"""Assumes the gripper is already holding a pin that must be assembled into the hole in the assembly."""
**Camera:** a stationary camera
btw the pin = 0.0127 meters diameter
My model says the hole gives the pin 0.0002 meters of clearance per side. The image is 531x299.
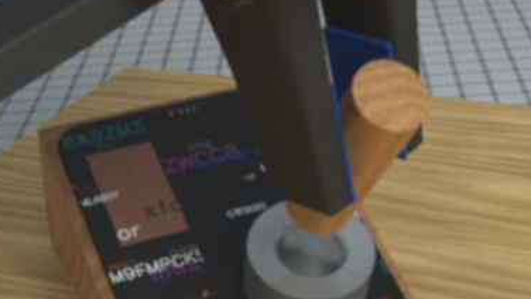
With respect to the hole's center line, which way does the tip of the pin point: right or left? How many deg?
12° left

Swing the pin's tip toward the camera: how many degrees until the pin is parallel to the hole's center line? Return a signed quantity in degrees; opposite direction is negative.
12

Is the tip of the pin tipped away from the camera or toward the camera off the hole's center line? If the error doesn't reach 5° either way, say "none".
Away
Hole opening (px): [311, 247]
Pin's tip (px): [318, 203]
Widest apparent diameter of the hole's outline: 68 px
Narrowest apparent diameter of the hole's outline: 53 px
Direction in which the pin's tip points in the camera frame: [-0.29, 0.38, 0.88]
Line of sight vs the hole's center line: 38°
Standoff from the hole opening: 13.2 mm
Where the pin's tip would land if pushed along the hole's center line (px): [310, 247]
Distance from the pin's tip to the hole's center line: 0.2 mm
